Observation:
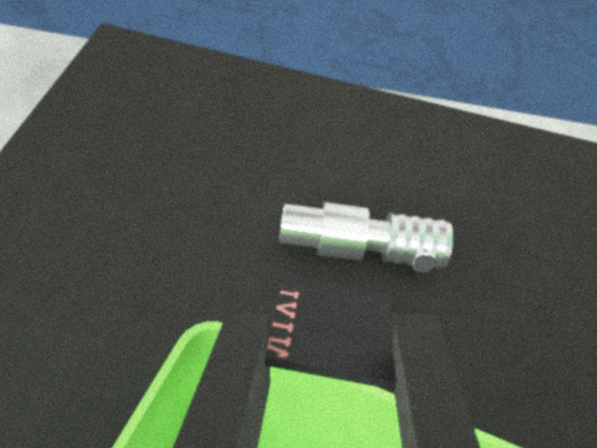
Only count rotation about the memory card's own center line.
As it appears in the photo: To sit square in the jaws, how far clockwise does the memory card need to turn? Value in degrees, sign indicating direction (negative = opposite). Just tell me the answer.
-12
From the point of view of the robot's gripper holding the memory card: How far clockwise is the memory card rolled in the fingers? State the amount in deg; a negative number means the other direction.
12
